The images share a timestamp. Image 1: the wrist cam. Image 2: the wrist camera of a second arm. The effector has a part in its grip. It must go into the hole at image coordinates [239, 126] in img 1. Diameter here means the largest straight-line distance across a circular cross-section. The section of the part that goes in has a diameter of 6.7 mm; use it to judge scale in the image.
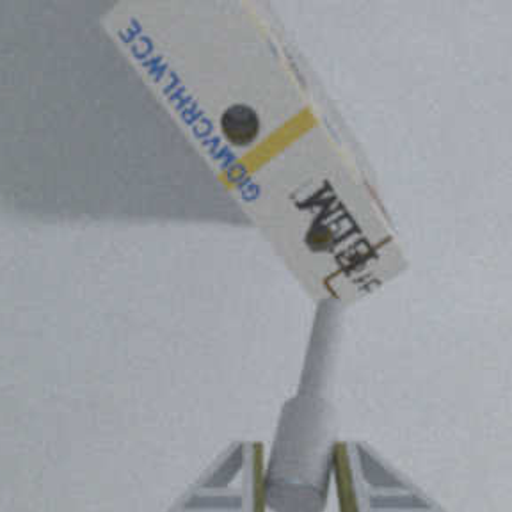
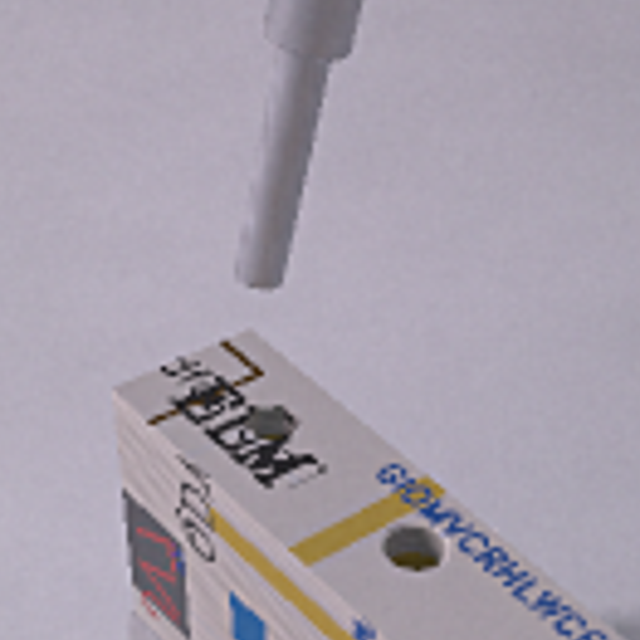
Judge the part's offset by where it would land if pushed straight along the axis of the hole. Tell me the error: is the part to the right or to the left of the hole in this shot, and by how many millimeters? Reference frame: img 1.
To the right, 15.0 millimeters

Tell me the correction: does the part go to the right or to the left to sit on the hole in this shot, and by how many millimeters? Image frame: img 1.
To the left, 15.0 millimeters

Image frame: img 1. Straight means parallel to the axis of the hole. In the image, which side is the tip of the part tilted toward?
Right

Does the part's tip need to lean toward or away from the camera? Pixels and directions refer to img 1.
It needs to lean away from the camera.

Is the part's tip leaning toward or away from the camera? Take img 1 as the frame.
It's leaning toward the camera.

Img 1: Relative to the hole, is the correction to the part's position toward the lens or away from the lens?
Toward the lens

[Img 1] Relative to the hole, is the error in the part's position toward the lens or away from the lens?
Away from the lens
